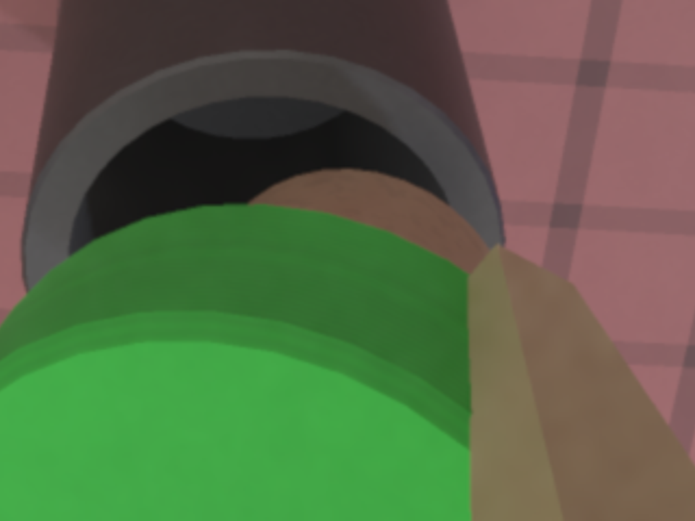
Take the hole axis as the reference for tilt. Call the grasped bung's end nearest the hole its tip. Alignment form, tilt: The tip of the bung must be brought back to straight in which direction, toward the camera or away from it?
The tip must be brought back 13° toward the camera.
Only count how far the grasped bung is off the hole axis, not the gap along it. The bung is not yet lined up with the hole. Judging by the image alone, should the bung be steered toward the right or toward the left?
Toward the left
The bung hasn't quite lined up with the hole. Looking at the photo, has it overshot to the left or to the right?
It has overshot to the right.
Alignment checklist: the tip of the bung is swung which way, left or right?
right
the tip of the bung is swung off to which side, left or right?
right
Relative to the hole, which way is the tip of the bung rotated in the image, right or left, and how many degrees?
Right, 14 degrees
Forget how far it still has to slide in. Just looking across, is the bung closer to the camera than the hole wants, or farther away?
farther away
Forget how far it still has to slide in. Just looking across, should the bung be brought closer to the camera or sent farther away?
closer
